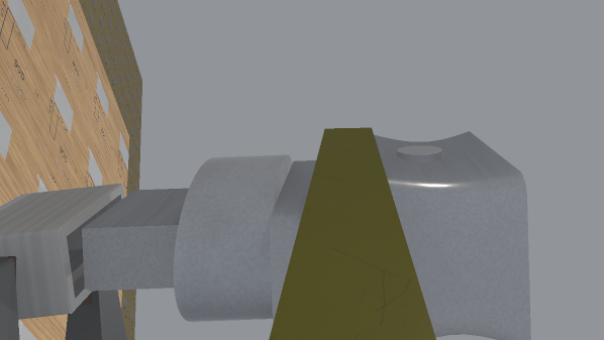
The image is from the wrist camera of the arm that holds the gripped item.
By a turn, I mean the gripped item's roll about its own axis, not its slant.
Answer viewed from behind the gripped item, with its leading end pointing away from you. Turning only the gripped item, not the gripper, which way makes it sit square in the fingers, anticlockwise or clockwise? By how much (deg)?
Anticlockwise, 26.3 degrees
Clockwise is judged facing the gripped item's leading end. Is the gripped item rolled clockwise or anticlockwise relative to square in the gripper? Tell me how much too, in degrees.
Anticlockwise, 26.3 degrees
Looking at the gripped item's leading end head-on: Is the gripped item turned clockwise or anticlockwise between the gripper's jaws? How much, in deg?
Anticlockwise, 26.3 degrees
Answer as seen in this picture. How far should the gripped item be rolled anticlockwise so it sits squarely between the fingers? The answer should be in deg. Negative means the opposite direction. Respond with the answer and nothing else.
26.3
